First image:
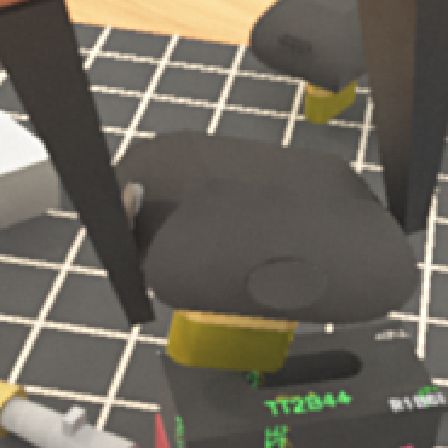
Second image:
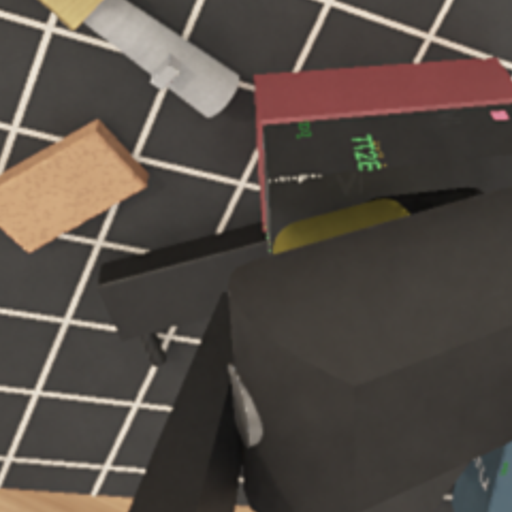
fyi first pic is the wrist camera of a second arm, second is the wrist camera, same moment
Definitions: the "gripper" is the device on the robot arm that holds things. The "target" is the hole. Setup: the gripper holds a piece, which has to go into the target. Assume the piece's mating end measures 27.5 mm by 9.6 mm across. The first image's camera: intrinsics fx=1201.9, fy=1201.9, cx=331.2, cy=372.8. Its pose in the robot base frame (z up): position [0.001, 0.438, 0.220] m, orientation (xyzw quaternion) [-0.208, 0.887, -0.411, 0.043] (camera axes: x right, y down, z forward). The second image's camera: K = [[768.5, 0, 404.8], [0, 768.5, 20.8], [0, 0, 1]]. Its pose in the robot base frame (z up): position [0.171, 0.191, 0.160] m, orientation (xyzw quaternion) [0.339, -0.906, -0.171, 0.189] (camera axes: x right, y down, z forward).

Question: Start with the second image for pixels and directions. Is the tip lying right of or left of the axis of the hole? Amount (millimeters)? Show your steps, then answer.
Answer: Tip at [338, 230], hole at [422, 211]
Gap along the axis ≈ 4.7 mm
Pushed straight in, it lands at [335, 214]
Its miss has a component of 84.6 px left
Scale that way ≈ 4.97 px/mm
Offset = 84.6 / 4.97 = 17.0 mm
Answer: 17.0 mm left
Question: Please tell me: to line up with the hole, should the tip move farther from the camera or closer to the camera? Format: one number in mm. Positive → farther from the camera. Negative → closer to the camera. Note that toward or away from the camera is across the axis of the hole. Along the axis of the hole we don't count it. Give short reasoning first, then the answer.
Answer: The second image: tip at [338, 230], hole at [422, 211]
The first image: tip at [224, 358], hole at [303, 368]
Let g be the gap along the axis, d the offset away from the second image's camera, and s the offset to the right in the second image
s ≈ -17.0 mm
In the second image it looks -2.5 mm out along the axis: 0.68 g + 0.73 d + 0.06 s = -2.5
In the first image it looks 0.6 mm out along the axis: 0.75 g - 0.54 d + 0.38 s = 0.6
Solving: g = 4.8 mm, d = -6.5 mm
Answer: 6.5
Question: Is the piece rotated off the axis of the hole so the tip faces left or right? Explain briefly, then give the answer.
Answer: Tip at [338, 230]
30 mm back along its center line: [411, 329]
If it were straight, that would be at [366, 357]
The difference has a component of 50.6 px right
At about 6.29 px/mm, that's 50.6 / 6.29 = 8.0 mm
Its back end leans asin(8.0 / 30) = 15° that way, so its tip points left
Answer: Left
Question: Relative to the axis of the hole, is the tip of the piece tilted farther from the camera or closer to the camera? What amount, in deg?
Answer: 3° farther
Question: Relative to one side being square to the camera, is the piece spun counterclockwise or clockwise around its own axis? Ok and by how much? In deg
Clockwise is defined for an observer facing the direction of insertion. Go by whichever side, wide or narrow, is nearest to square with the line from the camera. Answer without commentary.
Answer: 29° clockwise
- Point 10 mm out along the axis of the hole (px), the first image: [307, 335]
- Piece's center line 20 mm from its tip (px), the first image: [247, 280]
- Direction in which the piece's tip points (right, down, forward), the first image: [-0.29, 0.83, 0.48]
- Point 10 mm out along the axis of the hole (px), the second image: [435, 245]
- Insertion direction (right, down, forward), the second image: [-0.23, -0.44, 0.87]
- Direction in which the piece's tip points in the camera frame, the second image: [-0.46, -0.30, 0.83]
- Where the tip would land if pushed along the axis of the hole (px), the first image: [224, 373]
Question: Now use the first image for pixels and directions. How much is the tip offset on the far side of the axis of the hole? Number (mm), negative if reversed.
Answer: -3.8
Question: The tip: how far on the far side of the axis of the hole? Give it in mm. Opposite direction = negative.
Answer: -3.8
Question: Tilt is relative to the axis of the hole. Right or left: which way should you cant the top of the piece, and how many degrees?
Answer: Left, 11 degrees
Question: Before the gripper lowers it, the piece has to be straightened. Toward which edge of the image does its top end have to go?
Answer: Left
